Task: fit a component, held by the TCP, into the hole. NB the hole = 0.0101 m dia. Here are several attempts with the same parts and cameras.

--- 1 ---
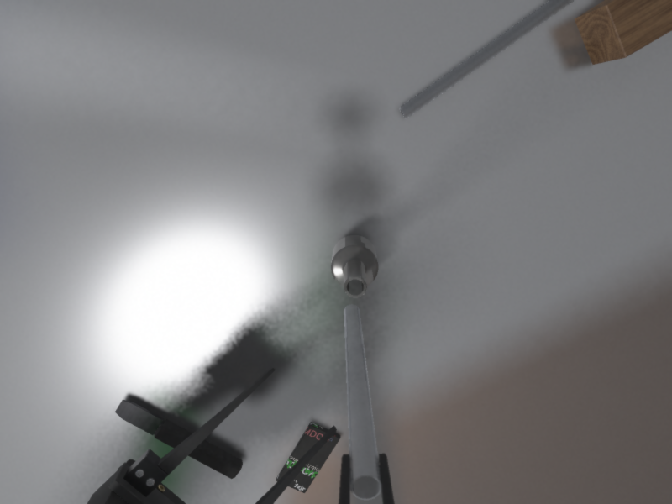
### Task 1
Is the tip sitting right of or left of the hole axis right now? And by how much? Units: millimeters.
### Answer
left, 2 mm

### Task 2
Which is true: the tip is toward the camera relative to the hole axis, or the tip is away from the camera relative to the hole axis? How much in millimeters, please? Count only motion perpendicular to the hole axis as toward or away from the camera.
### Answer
away, 6 mm

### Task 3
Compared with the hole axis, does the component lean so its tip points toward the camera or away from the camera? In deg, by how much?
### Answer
away, 2.0 degrees
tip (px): [351, 311]
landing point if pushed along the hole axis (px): [351, 296]
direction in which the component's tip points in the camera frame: [0.00, -0.27, 0.96]
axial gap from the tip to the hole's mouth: 20 mm

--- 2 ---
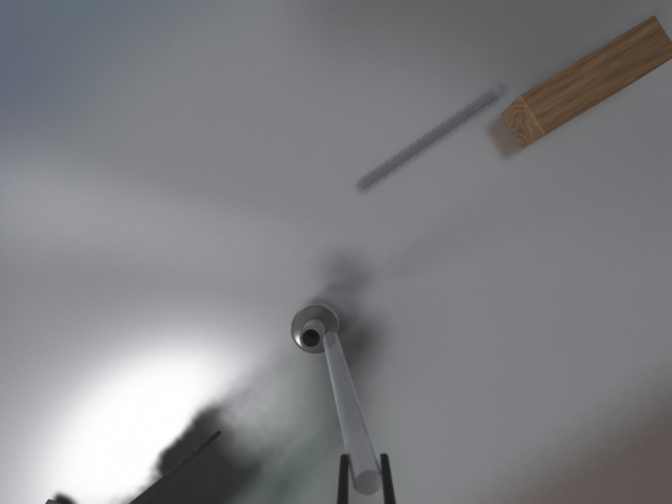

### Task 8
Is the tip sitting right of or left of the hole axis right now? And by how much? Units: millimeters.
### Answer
right, 11 mm

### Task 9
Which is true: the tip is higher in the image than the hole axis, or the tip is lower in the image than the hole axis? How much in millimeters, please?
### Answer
higher, 1 mm

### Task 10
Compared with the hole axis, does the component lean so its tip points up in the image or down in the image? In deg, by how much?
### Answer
up, 9.2 degrees
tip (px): [330, 339]
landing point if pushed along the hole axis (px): [331, 336]
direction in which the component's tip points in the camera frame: [-0.10, -0.13, 0.99]

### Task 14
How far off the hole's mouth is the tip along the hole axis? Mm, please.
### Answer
Can't tell exactly when looking along the axis: roughly 0 to 11 mm. A side view would settle it.

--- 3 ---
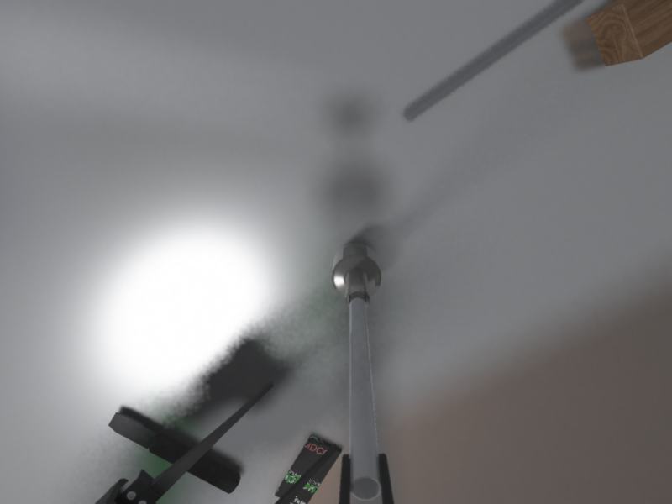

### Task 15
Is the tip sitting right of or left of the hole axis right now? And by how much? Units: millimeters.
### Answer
0 mm

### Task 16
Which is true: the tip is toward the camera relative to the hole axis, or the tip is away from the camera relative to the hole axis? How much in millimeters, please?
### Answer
0 mm

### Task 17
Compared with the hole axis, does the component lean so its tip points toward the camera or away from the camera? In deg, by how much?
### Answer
0.0 degrees
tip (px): [357, 305]
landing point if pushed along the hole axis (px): [357, 299]
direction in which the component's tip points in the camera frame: [0.03, -0.30, 0.95]
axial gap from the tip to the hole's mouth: 7 mm

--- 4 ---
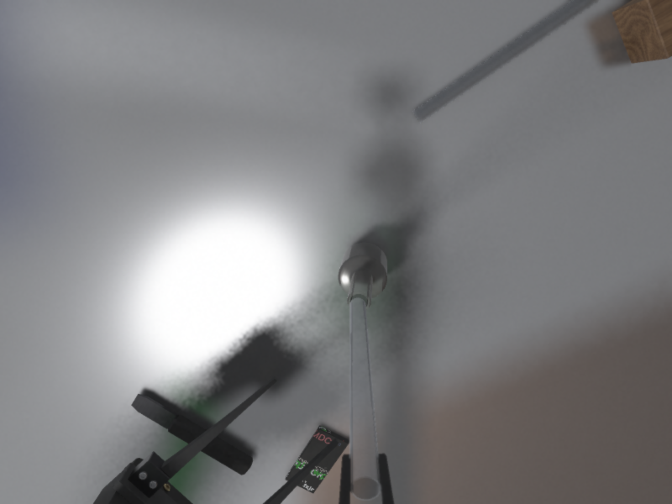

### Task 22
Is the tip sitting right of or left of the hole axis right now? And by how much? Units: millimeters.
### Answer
0 mm

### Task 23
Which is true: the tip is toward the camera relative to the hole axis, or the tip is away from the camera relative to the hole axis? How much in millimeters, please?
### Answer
toward, 3 mm

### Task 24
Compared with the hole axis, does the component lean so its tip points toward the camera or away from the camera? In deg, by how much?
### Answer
away, 3.0 degrees
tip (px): [357, 305]
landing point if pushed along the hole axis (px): [358, 297]
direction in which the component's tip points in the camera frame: [0.03, -0.30, 0.95]
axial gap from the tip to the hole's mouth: 9 mm

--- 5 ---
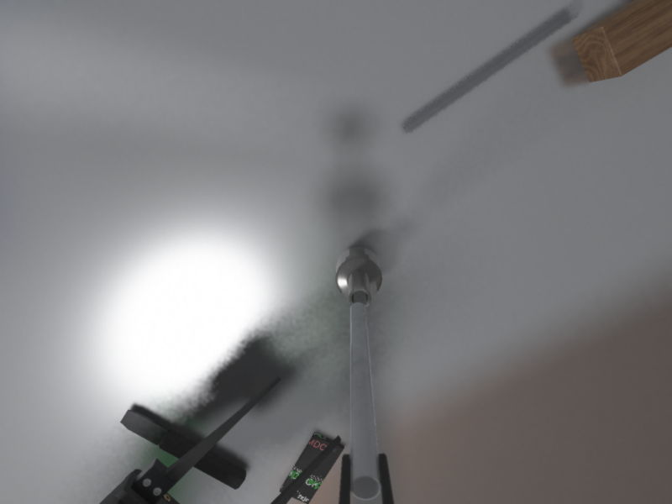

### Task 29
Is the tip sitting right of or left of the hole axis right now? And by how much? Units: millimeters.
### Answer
left, 1 mm

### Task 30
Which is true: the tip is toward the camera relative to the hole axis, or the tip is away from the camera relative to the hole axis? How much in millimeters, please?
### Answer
toward, 3 mm

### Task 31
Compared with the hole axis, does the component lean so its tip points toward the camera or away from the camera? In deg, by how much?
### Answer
0.0 degrees
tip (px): [357, 309]
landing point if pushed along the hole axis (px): [357, 294]
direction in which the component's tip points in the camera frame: [0.03, -0.28, 0.96]
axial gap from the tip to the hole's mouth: 22 mm

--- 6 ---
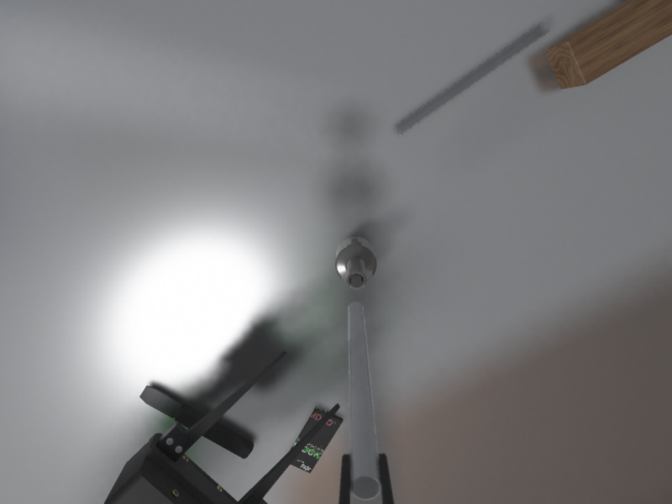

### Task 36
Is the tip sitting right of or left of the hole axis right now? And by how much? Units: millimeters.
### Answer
left, 1 mm

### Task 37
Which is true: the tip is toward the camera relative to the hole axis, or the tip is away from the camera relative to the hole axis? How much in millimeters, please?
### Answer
toward, 5 mm

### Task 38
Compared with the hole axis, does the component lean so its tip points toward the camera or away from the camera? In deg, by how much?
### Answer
0.0 degrees
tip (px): [355, 308]
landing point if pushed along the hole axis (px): [354, 273]
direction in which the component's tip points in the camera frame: [0.02, -0.28, 0.96]
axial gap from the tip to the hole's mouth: 57 mm

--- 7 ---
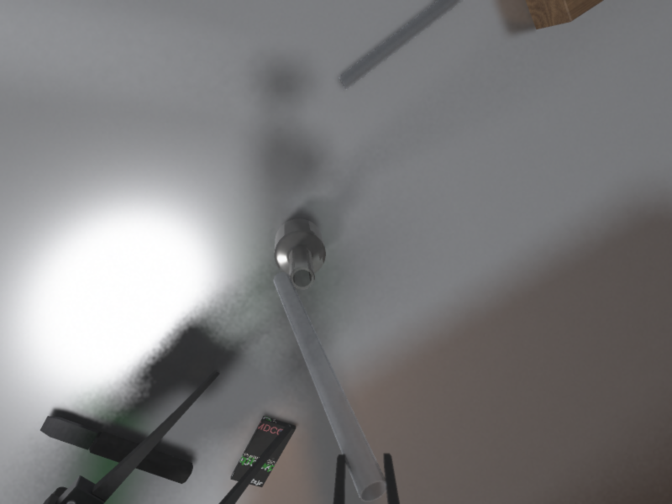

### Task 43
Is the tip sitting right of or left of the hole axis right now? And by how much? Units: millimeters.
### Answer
left, 11 mm

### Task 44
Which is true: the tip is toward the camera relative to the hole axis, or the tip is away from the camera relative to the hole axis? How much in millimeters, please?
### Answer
toward, 4 mm

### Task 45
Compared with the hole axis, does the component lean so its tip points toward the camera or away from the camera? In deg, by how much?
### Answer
toward, 5.9 degrees
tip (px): [281, 279]
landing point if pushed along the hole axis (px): [281, 273]
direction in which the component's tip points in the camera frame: [-0.32, -0.44, 0.84]
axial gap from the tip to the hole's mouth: 8 mm

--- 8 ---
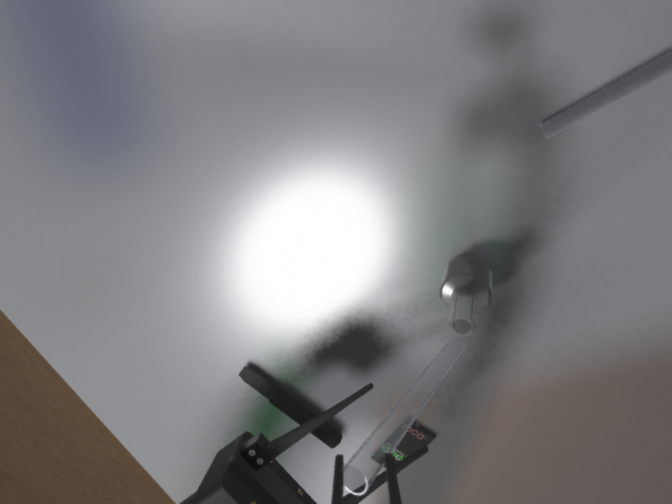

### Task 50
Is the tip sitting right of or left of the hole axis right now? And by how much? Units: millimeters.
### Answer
left, 1 mm

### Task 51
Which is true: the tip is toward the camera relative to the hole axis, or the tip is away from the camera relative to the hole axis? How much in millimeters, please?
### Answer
toward, 3 mm

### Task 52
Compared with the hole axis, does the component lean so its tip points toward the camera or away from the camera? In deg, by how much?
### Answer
away, 16.7 degrees
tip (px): [456, 343]
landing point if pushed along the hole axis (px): [459, 322]
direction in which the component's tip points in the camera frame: [0.49, -0.13, 0.86]
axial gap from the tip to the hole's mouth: 19 mm
